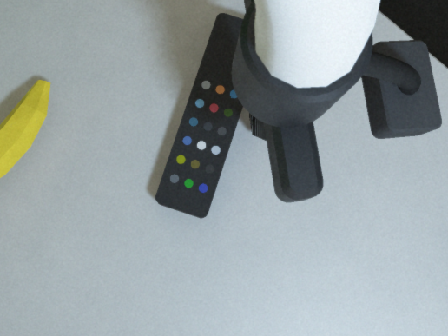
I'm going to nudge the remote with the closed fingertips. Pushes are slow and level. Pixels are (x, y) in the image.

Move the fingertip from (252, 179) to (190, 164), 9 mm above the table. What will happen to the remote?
It slides, and turns clockwise by about 20° (seen from above).
